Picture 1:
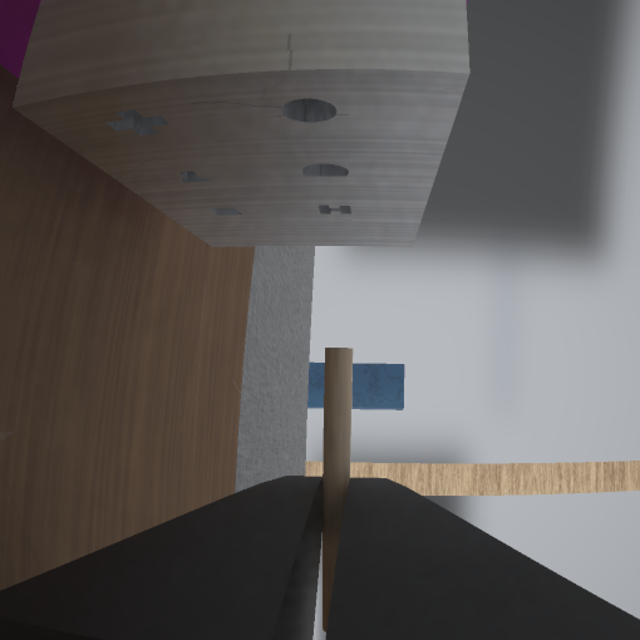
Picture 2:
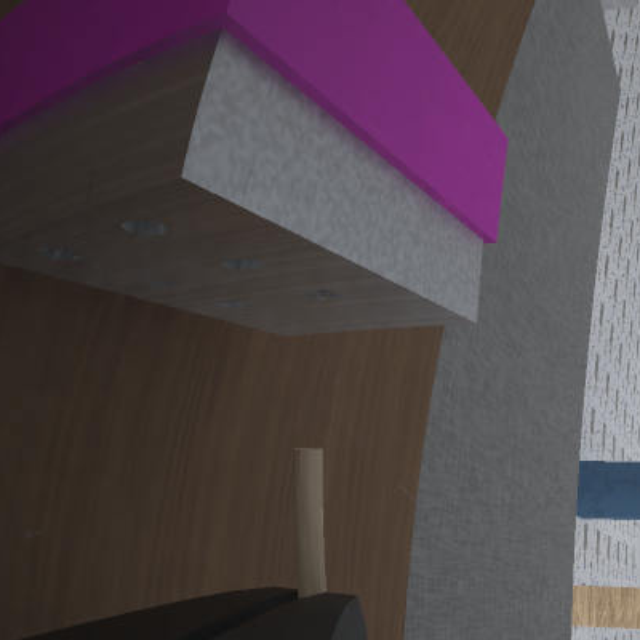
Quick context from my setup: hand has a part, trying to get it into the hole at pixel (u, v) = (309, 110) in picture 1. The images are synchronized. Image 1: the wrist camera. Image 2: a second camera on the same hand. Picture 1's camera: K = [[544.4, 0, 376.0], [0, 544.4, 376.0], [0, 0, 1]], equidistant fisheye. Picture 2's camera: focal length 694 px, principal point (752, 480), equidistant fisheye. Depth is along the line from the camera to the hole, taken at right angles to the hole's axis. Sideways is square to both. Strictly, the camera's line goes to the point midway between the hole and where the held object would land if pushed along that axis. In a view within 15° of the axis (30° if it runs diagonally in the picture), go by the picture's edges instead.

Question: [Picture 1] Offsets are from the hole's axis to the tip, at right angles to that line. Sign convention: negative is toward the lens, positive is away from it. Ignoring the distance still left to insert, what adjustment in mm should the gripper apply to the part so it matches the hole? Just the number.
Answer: -36
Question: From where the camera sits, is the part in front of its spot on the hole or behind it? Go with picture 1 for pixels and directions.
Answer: behind
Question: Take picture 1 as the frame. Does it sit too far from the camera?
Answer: Yes.
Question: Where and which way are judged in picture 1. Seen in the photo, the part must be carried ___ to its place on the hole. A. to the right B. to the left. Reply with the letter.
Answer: B
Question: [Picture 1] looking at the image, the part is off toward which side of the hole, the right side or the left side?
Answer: the right side
